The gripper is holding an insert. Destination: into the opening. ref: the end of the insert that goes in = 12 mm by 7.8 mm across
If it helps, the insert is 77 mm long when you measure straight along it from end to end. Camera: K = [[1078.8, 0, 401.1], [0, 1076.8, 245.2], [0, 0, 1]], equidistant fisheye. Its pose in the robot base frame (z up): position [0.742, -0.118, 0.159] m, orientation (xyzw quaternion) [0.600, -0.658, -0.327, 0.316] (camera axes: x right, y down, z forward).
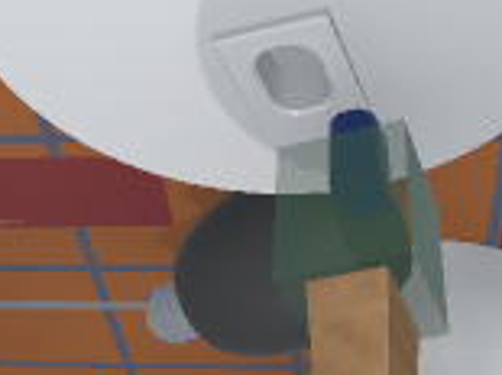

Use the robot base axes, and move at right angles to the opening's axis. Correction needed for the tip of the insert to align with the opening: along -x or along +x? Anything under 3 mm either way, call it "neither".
+x
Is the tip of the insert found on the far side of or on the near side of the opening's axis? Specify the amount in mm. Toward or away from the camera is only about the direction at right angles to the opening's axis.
far side, 10.4 mm
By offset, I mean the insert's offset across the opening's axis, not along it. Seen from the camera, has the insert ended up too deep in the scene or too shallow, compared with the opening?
Too deep
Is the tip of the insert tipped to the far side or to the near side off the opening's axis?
far side
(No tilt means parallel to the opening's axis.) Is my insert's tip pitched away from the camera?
Yes.
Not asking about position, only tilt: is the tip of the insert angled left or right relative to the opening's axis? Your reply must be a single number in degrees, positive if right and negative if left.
-1.3
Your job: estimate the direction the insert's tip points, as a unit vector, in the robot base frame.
[-0.04, 0.03, -1.00]
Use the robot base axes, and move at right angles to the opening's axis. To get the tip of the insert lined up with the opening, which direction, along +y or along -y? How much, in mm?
+y, 8.4 mm
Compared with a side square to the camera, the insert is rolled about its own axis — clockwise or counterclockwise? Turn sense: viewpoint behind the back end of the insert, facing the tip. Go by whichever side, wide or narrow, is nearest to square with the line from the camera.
counterclockwise
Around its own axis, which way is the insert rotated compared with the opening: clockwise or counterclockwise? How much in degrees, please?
0.0°
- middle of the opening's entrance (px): (293, 81)
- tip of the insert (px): (358, 135)
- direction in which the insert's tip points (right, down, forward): [-0.05, -0.79, 0.62]
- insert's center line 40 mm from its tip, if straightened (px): (358, 360)
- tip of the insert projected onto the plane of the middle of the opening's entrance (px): (358, 130)
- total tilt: 2.6°
